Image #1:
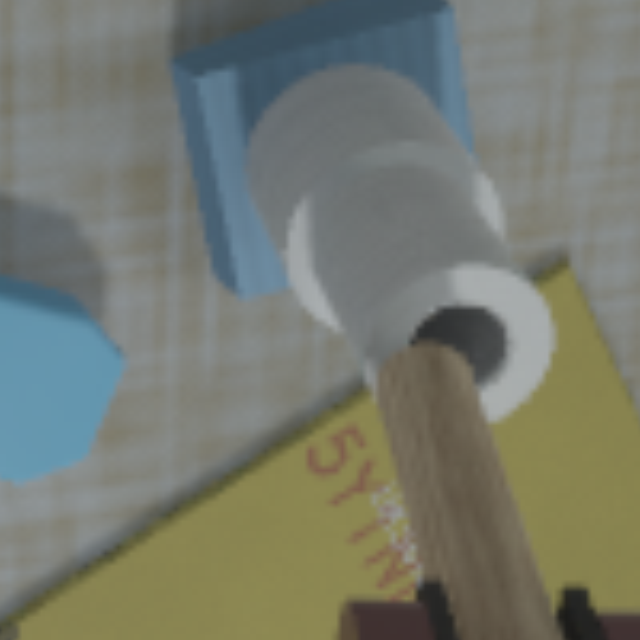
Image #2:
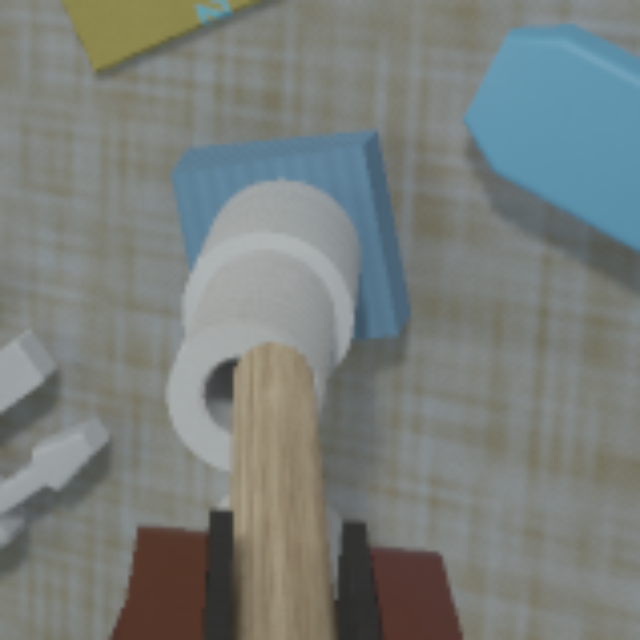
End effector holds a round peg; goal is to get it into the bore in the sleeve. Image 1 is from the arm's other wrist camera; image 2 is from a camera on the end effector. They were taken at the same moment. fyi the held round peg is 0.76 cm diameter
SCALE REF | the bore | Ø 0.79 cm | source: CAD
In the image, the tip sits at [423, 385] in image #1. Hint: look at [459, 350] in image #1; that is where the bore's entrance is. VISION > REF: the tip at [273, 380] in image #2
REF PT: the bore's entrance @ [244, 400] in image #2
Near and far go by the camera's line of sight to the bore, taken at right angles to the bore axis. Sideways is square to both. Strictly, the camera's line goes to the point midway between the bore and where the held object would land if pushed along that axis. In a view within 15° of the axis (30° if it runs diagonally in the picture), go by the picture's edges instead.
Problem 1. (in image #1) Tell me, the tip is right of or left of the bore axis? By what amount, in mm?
left, 3.7 mm
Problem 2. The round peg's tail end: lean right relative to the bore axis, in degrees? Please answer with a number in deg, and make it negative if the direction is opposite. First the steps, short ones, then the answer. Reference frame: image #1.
Tip at [423, 385]
30 mm back along its center line: [480, 573]
If it were straight, that would be at [528, 574]
The difference has a component of 41.0 px left
At about 14.89 px/mm, that's 41.0 / 14.89 = 2.8 mm
Its tail end leans asin(2.8 / 30) = 5° that way, so its tip points right
Final answer: -5
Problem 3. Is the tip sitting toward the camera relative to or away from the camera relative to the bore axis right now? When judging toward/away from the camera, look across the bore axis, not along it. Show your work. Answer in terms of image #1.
Image #1: tip at [423, 385], bore at [459, 350]
Image #2: tip at [273, 380], bore at [244, 400]
Let g be the gap along the axis, d the offset away from image #1's camera, and s the offset to the right in image #1
s ≈ -3.7 mm
In image #1 it looks 1.0 mm out along the axis: 0.5 g + 0.87 d + 0.02 s = 1.0
In image #2 it looks -2.5 mm out along the axis: 0.42 g - 0.67 d + 0.61 s = -2.5
Solving: g = 0.7 mm, d = 0.8 mm
Final answer: away
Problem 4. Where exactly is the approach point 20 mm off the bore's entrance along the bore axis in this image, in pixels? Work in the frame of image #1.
[529, 468]
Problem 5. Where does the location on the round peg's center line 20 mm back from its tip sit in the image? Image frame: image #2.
[276, 484]
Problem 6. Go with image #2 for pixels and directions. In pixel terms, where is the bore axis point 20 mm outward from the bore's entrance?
[216, 502]
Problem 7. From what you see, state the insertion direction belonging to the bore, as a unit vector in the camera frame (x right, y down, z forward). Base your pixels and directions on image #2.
[0.16, -0.12, 0.98]
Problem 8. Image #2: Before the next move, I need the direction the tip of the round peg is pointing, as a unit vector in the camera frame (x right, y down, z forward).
[0.05, -0.13, 0.99]
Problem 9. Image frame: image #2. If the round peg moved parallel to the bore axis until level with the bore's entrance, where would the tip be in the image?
[274, 377]
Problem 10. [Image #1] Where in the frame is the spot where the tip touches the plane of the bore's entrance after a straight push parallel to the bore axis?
[421, 380]
